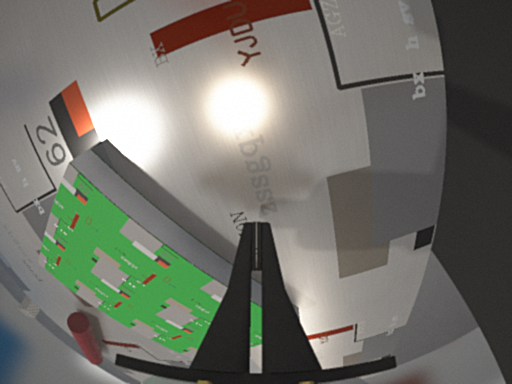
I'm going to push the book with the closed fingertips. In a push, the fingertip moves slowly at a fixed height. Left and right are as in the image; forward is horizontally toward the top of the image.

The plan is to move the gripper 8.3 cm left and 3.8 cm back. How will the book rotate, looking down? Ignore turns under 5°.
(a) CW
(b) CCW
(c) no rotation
b

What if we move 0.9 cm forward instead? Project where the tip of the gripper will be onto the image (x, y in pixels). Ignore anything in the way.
(257, 213)

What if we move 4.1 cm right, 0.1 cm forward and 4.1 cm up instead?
(345, 277)
